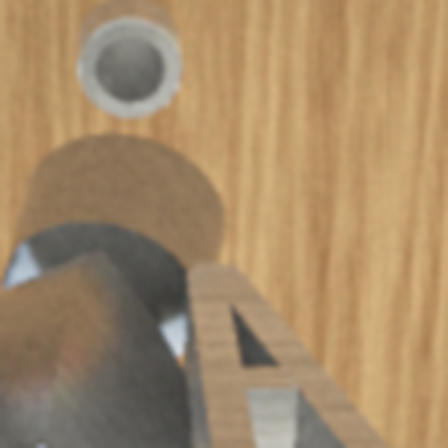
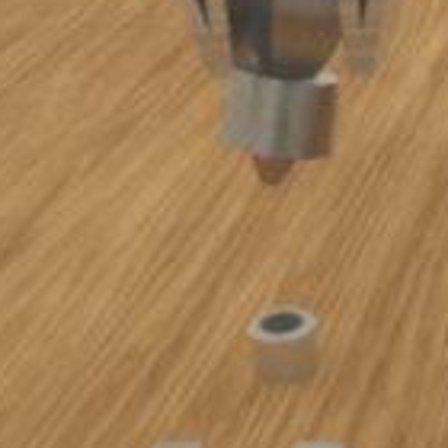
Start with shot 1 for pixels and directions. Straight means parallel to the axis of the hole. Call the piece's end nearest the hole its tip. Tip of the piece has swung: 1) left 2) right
2

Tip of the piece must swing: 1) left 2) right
1

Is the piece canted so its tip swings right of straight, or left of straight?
Right

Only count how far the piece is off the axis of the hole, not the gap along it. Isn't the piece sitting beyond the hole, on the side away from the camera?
Yes

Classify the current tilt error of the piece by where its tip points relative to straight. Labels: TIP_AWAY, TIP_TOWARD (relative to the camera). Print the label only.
TIP_TOWARD

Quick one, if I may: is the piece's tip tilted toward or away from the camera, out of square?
Toward

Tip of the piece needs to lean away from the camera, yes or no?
Yes
